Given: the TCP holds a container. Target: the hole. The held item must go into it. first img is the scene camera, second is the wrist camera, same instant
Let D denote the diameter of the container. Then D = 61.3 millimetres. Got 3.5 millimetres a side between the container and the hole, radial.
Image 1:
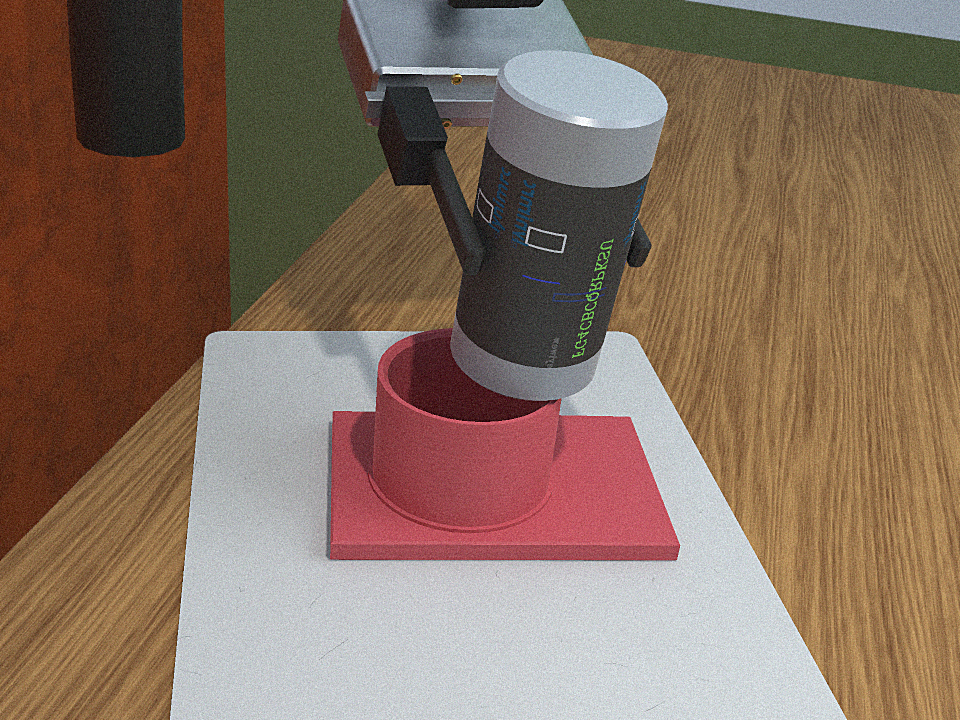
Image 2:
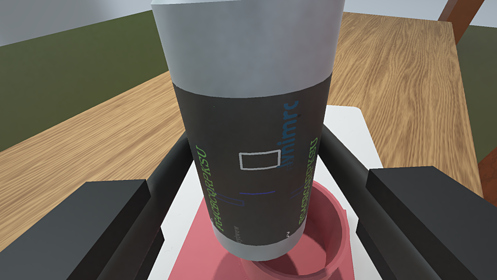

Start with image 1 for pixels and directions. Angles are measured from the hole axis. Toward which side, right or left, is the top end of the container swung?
right

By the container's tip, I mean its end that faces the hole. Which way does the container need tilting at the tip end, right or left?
Right

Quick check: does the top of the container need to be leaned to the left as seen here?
Yes.

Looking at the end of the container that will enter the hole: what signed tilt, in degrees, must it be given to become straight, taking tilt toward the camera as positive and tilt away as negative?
6°

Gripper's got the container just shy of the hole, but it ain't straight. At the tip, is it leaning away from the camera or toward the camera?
Away

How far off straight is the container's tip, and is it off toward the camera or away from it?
6°, away from the camera

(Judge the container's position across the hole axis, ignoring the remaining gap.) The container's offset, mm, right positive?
20 mm

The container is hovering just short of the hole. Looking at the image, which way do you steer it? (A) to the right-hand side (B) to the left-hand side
B

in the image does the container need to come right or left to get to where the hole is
left

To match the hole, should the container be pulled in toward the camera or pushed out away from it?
Pulled in

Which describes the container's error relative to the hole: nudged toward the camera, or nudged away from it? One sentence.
It's nudged away from the camera.
